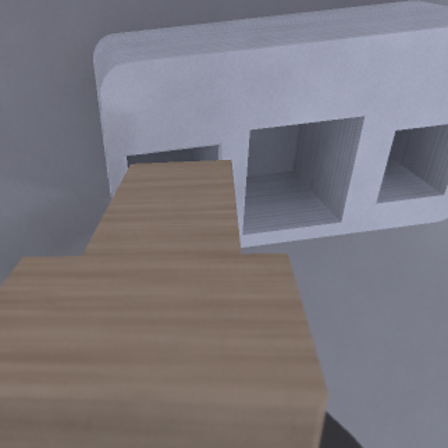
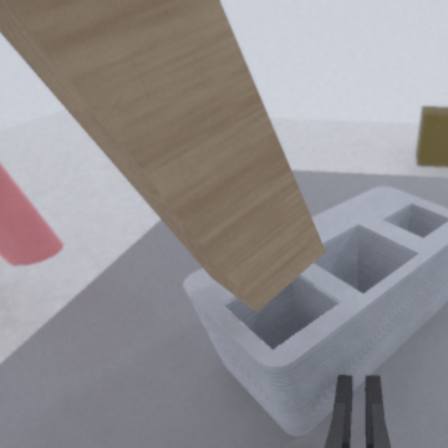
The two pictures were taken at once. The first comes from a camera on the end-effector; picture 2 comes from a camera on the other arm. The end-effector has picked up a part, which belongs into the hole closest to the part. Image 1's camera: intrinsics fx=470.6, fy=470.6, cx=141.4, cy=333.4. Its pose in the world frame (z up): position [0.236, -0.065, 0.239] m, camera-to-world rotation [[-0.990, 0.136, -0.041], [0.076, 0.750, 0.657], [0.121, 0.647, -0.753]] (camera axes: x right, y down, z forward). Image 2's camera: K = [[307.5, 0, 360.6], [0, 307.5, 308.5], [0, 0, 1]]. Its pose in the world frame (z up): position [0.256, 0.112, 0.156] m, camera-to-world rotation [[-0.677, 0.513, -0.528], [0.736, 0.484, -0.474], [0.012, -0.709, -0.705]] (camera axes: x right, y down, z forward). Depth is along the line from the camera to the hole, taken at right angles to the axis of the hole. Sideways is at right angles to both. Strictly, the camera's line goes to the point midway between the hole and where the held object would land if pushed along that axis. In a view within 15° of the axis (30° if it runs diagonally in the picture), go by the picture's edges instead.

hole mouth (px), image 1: (174, 195)
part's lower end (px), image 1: (181, 210)
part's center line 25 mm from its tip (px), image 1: (177, 238)
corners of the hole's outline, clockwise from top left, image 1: (126, 156), (219, 145), (216, 229), (134, 240)
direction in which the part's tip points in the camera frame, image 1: [0.13, -0.57, 0.81]
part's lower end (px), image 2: (267, 265)
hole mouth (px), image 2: (281, 303)
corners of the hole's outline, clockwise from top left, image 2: (223, 304), (288, 268), (338, 301), (272, 348)
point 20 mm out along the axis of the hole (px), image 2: (272, 266)
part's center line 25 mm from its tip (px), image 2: (233, 211)
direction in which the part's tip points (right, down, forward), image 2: [0.23, 0.62, 0.75]
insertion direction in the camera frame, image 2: [-0.01, 0.71, 0.71]
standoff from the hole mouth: 19.7 mm
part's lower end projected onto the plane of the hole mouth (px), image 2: (275, 300)
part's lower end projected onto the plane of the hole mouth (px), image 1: (172, 188)
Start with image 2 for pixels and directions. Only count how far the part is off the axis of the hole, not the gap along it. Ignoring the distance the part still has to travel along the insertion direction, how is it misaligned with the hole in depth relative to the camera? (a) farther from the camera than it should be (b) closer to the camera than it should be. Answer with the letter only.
a
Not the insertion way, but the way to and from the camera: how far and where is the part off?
2.3 mm too far from the camera
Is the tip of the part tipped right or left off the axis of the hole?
right
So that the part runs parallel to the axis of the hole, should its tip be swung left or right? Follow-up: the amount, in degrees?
left, 15.3°
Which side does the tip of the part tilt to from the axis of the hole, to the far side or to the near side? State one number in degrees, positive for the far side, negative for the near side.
0.4
